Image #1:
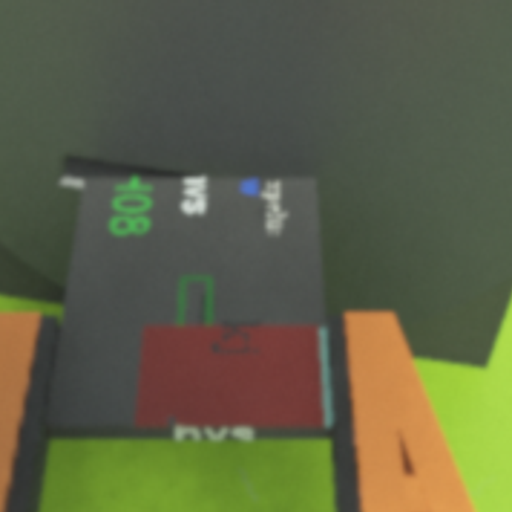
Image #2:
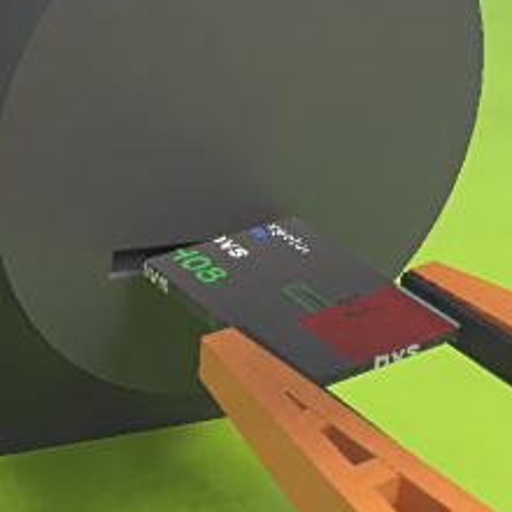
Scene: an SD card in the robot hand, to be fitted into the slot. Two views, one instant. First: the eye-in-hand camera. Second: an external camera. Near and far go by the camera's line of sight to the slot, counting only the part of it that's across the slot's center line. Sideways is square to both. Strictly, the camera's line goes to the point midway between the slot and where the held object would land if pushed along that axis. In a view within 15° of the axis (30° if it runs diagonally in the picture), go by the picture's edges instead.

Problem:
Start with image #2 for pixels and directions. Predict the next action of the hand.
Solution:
Swing the SD card's rear end 4 degrees closer to the camera, pivoting on its leading end. Turn it 8 degrees clockwise, as seen from its rear end. Move the SD card 3.1 mm down in the image. Then push it straight in.
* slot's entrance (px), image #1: (179, 187)
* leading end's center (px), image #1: (200, 184)
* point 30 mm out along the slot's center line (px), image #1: (141, 404)
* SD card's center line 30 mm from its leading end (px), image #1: (189, 414)
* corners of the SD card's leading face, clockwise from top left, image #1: (84, 177), (316, 177), (315, 192), (85, 192)
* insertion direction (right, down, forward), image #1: [0.07, -0.58, 0.81]
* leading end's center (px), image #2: (220, 243)
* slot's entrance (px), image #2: (196, 255)
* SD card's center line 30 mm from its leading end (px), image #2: (371, 352)
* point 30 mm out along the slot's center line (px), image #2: (330, 362)
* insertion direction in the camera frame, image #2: [-0.47, -0.41, 0.79]
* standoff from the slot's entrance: 1.9 mm
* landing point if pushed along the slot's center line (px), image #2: (212, 238)
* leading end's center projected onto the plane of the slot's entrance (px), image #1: (202, 173)
